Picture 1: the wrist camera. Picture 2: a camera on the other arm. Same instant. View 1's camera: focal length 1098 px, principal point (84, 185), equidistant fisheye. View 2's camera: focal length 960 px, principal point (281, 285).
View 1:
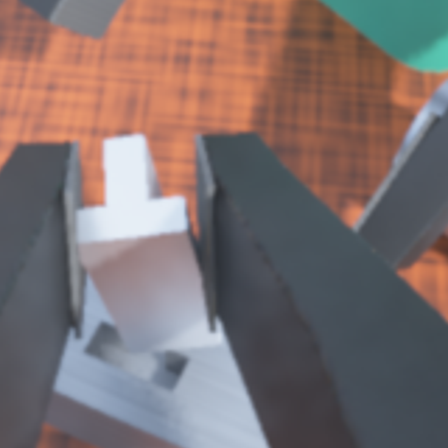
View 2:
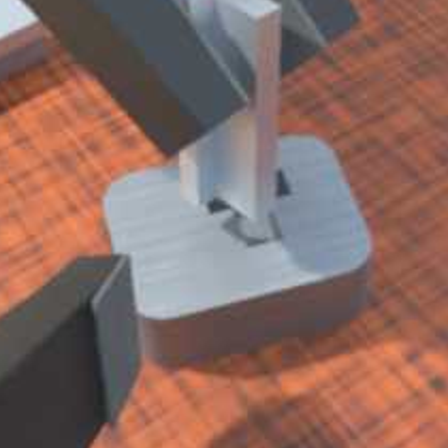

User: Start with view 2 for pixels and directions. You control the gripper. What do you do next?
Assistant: Swing the held component's back end 3 degrees to the left and 10 degrees nearer to the camera, pivoting on its lower end. Twist it 28 degrees clockwise, as seen from its back end. Shift the held component 3.2 mm to the right and 3.1 mm further from the camera. Then slide it straight in.
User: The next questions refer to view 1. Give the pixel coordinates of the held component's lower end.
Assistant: (173, 307)
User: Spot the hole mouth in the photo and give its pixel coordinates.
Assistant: (149, 331)
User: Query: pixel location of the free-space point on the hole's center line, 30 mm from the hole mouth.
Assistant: (146, 249)
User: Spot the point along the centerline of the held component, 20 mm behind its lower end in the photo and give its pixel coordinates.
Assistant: (155, 262)
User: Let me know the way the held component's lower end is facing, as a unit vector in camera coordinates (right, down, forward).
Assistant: [0.22, 0.48, 0.85]
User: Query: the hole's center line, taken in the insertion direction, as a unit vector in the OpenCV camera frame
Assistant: [0.07, 0.57, 0.82]
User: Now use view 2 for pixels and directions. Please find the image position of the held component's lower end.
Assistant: (237, 196)
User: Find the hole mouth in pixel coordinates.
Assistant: (253, 210)
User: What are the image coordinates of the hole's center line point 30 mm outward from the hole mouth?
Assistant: (247, 114)
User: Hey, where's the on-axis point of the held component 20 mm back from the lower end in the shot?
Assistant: (236, 119)
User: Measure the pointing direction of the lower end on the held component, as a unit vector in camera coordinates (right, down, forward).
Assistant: [-0.03, 0.70, 0.72]
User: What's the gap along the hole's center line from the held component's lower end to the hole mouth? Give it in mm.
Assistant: 8.8 mm
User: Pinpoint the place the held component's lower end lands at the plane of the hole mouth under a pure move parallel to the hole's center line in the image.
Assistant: (239, 222)
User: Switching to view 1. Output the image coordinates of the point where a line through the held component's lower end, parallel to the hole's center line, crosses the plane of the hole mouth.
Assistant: (173, 329)
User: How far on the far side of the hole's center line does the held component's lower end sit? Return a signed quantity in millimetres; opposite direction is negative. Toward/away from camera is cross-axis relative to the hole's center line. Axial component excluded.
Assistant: 0.4
